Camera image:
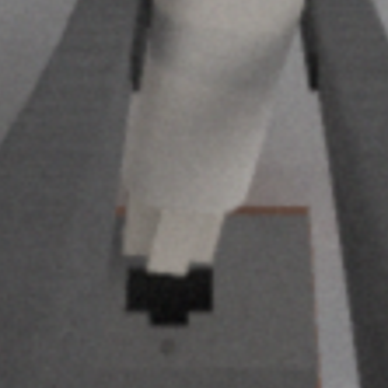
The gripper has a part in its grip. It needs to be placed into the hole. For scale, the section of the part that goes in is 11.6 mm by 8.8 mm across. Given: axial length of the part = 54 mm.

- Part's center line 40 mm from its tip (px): (219, 22)
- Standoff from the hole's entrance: 9.9 mm
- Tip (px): (167, 238)
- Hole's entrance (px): (169, 289)
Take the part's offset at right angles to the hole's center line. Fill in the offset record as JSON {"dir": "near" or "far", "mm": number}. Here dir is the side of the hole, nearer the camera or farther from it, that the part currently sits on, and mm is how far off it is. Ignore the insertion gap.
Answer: {"dir": "far", "mm": 1.6}
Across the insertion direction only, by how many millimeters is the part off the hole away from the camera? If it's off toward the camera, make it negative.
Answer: +1.6 mm
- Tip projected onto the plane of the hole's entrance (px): (170, 278)
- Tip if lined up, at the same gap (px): (167, 249)
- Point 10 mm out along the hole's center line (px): (167, 248)
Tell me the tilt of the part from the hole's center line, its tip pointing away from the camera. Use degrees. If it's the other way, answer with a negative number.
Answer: -3
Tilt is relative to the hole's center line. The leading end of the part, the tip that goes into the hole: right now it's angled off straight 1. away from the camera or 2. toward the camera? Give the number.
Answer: 2
